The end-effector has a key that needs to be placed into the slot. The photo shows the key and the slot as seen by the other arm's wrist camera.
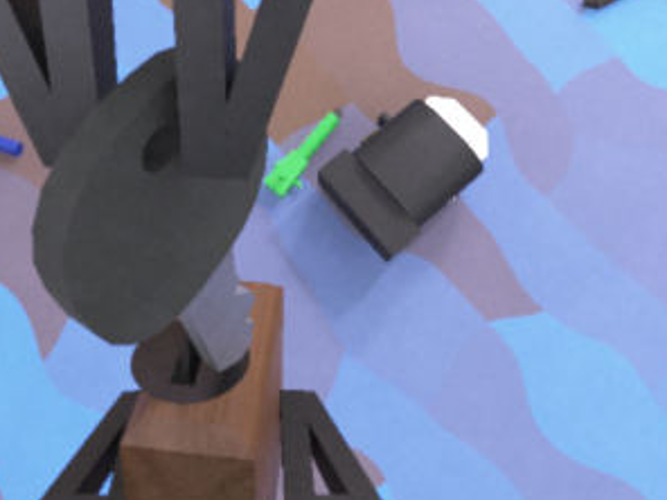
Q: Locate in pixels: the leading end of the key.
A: (238, 345)
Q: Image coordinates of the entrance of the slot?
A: (190, 357)
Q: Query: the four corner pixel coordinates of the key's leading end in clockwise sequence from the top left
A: (236, 332), (251, 341), (239, 360), (224, 350)
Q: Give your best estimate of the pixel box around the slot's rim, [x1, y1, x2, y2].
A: [169, 331, 209, 386]
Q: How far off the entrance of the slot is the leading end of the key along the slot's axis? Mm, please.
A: 1.8 mm
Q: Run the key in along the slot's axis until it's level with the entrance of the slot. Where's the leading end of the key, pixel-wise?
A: (238, 358)
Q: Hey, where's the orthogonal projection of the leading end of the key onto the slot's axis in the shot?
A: (189, 345)
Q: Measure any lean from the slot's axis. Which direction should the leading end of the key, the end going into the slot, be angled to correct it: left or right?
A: left
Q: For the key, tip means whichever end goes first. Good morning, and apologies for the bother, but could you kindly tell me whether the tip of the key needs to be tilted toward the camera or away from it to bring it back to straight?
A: Toward
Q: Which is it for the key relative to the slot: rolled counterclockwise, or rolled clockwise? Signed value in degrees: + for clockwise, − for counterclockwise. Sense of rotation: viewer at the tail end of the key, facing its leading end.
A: 29
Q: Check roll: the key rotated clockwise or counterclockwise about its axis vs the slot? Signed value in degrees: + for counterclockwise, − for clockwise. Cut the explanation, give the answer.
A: -29
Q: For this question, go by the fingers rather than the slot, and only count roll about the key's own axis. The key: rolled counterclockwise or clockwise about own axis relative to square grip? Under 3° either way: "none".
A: Clockwise
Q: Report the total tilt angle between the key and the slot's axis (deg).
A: 28°
